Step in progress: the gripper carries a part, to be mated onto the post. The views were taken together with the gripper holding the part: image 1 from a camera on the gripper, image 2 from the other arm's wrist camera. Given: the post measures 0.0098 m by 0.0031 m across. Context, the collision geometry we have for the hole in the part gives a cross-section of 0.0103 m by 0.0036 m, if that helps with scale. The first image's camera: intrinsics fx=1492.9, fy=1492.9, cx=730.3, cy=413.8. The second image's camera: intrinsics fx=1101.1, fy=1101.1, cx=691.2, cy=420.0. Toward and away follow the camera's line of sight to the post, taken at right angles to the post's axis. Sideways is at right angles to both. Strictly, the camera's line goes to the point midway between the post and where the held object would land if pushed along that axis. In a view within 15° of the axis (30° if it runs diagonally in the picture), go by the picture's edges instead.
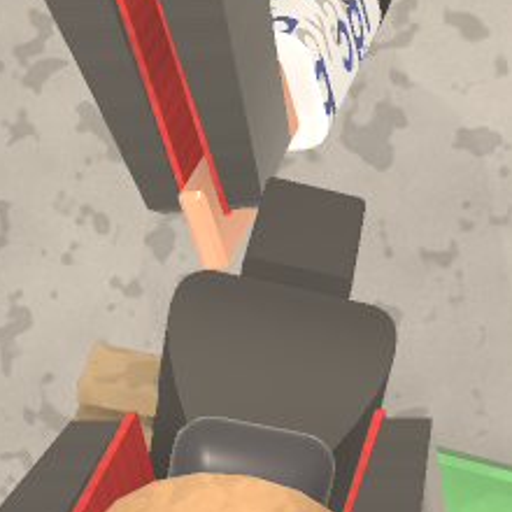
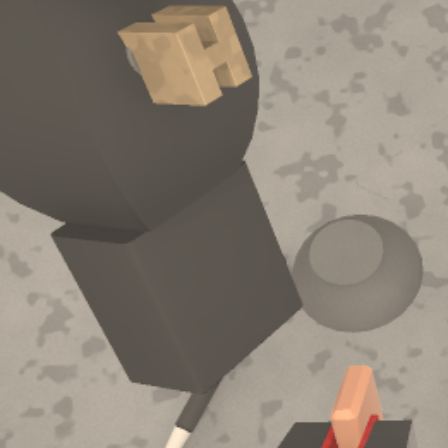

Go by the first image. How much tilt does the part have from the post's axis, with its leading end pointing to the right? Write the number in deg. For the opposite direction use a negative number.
-5

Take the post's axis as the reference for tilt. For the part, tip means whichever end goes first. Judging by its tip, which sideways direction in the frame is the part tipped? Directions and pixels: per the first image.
Left

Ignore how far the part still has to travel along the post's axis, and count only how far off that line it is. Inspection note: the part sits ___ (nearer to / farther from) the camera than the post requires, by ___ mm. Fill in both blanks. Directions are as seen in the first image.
Nearer to, 7.3 mm

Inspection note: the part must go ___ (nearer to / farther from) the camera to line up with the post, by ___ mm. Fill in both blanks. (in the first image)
Farther from, 7.3 mm

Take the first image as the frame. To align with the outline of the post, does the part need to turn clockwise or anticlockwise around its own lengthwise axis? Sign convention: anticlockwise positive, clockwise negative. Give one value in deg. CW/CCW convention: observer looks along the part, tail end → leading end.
25

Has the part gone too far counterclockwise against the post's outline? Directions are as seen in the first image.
No

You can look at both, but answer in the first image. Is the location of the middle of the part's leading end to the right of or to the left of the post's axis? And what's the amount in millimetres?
Right, 10.3 mm

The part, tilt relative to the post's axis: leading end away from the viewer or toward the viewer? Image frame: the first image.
Away

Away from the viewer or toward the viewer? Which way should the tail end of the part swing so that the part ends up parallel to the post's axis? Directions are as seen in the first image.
Away
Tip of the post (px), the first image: (201, 234)
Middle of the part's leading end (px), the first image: (303, 255)
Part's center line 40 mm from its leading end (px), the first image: (252, 481)
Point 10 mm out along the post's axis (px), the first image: (176, 280)
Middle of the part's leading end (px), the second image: (220, 343)
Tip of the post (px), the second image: (350, 386)
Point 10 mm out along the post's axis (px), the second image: (330, 310)
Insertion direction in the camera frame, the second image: [0.02, 0.79, 0.62]
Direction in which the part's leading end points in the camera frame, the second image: [0.12, 0.78, 0.62]
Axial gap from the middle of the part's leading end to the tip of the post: 6.0 mm
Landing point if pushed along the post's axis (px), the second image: (235, 388)
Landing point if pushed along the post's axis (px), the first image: (315, 228)

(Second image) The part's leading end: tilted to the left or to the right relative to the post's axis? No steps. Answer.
Right
